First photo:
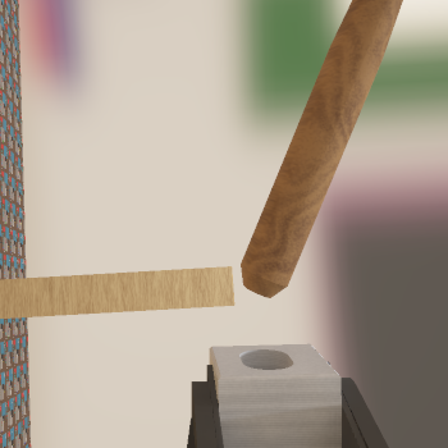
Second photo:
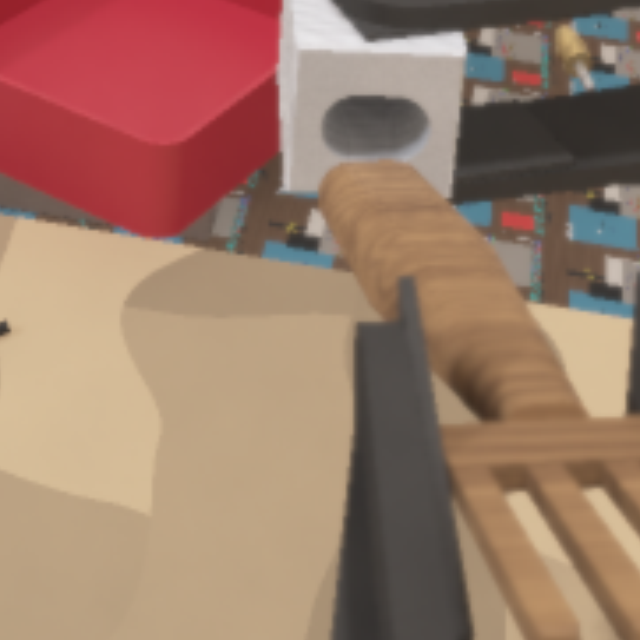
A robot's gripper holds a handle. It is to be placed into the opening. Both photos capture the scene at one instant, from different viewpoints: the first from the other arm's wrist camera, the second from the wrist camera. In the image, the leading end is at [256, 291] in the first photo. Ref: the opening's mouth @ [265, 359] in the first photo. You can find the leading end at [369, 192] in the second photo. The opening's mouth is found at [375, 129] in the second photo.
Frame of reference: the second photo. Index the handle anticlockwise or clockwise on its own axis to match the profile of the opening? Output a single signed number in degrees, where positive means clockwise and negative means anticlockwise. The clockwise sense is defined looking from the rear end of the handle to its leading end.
3.8
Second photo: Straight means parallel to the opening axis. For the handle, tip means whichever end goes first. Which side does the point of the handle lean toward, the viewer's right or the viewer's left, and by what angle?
The viewer's left, 5.8°
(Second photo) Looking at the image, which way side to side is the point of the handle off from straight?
Left
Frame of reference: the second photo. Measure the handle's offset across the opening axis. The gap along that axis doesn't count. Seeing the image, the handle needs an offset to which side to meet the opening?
The right
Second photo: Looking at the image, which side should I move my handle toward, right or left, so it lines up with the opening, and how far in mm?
Right, 2.2 mm
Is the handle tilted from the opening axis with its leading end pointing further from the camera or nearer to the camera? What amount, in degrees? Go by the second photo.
22.5° further
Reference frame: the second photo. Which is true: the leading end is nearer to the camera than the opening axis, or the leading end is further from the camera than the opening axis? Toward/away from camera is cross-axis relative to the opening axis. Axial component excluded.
further
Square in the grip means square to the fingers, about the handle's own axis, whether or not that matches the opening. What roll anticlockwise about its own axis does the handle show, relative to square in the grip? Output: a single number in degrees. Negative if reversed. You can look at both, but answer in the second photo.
0.6
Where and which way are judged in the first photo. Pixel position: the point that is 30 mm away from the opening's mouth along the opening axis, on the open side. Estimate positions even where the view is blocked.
[263, 226]
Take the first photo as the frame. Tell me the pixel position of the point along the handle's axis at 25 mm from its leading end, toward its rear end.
[299, 188]
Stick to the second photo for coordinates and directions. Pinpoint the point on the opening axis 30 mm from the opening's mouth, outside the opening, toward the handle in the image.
[393, 243]
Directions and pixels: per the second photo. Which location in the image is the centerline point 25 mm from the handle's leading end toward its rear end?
[392, 223]
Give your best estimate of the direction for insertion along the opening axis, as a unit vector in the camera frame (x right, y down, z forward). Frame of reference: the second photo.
[-0.02, -0.37, 0.93]
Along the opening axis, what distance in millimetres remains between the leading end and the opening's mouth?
15.2 mm
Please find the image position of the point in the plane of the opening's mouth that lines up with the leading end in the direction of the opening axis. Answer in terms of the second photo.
[361, 137]
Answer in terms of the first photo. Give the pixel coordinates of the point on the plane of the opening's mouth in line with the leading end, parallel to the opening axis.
[257, 356]
